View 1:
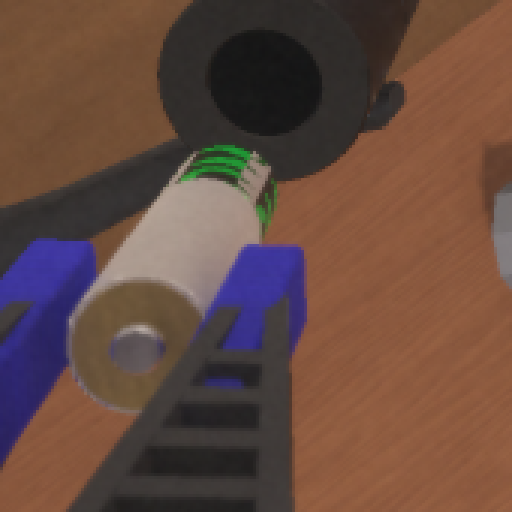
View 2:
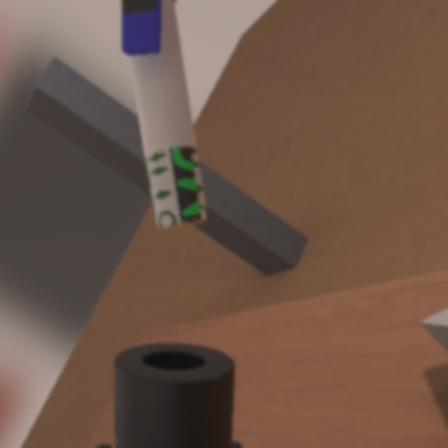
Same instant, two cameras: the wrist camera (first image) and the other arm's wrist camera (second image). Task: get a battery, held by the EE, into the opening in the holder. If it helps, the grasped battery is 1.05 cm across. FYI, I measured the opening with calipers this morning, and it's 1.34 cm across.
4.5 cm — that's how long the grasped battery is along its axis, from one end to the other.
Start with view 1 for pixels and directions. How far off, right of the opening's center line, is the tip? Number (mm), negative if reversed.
3
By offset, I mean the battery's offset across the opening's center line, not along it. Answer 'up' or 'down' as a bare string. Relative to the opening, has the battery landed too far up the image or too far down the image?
down
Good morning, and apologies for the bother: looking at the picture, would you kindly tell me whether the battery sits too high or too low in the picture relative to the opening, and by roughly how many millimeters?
Too low, by 1 mm
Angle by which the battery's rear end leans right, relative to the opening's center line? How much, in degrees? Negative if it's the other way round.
7
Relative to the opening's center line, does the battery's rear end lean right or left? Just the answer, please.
right
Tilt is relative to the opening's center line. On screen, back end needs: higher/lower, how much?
Lower, 10°
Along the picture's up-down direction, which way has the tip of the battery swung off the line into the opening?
Downward
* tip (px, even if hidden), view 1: [225, 193]
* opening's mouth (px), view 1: [264, 84]
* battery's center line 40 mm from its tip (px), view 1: [150, 327]
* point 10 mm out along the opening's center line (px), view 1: [243, 116]
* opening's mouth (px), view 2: [173, 359]
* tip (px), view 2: [182, 225]
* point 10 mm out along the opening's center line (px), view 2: [174, 314]
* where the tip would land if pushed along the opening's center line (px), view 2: [179, 356]
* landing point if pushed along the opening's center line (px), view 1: [286, 92]
